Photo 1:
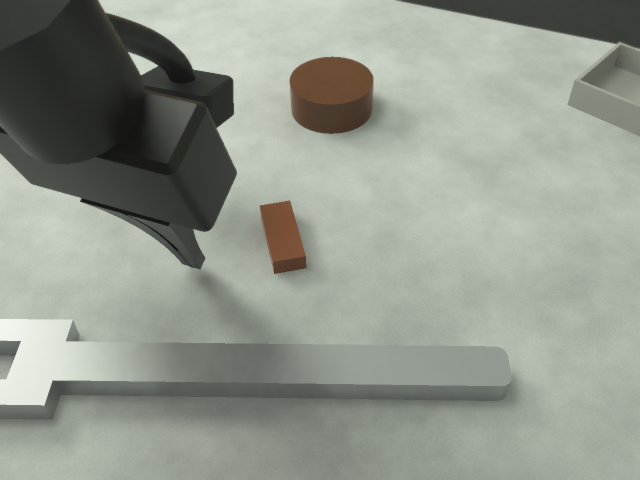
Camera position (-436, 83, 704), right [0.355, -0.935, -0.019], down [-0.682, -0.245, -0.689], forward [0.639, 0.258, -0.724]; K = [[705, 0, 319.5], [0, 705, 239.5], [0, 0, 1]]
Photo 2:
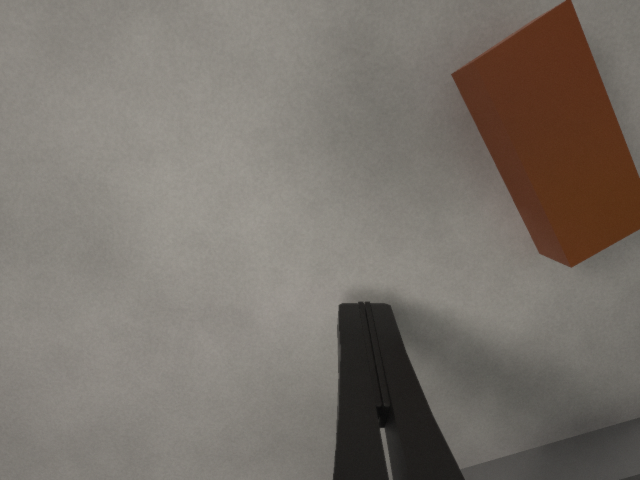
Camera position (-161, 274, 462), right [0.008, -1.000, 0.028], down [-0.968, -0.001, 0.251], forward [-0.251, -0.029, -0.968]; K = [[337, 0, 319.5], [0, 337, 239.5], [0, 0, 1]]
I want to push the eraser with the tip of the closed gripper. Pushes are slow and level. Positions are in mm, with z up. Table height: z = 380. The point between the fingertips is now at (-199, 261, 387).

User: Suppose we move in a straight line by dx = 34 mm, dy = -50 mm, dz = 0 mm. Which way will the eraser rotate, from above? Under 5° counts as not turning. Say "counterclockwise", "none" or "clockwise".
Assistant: counterclockwise
